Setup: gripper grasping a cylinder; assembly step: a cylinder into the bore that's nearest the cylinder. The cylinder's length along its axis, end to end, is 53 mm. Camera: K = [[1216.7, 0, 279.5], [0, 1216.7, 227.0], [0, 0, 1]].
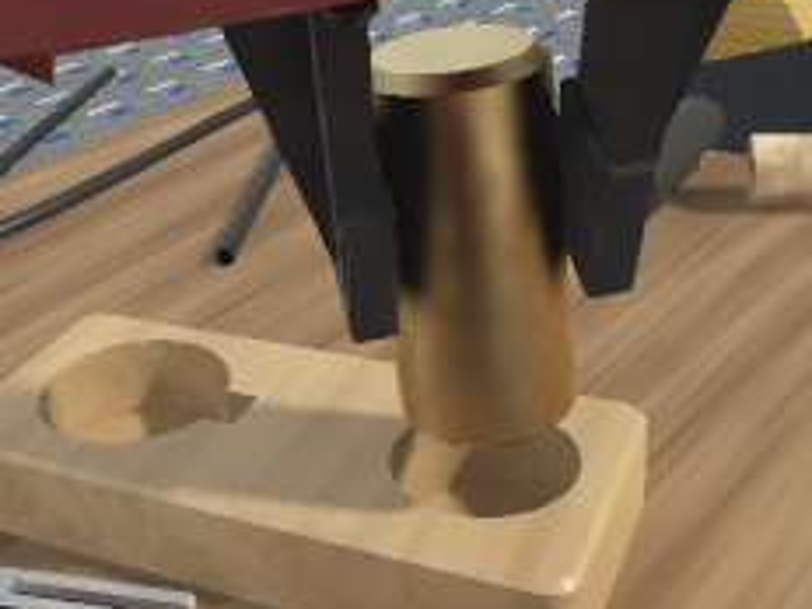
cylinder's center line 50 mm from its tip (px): x=452, y=67
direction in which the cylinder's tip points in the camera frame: [0.16, 0.91, 0.39]

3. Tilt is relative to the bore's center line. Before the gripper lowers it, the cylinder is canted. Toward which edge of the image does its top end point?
Left

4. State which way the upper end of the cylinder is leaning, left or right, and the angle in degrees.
Left, 4 degrees
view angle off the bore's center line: 55°

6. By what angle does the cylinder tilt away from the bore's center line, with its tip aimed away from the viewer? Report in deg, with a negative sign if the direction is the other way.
0
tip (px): x=488, y=407

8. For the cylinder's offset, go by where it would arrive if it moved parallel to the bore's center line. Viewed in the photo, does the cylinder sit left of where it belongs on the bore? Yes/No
No

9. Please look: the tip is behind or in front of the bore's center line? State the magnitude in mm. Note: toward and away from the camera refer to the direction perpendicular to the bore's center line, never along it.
in front, 3.6 mm

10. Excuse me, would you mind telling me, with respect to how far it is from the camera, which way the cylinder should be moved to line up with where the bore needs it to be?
Farther from the camera
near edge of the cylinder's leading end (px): x=490, y=448
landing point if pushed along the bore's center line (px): x=490, y=472
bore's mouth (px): x=483, y=458
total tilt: 4°
